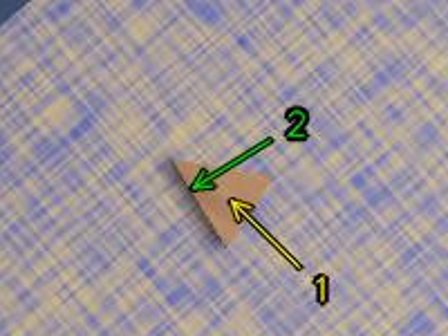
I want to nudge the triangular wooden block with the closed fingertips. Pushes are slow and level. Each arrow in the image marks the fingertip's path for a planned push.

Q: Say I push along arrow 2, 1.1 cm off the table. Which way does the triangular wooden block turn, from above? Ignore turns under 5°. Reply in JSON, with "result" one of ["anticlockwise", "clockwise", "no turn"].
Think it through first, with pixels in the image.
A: The push goes from (270, 140) to (193, 188).
In the image, it goes mostly left.
The center of mass is at (223, 195).
The push's line passes above the center of mass.
Pushing left, above the center of mass, turns it counterclockwise.
Answer: {"result": "anticlockwise"}
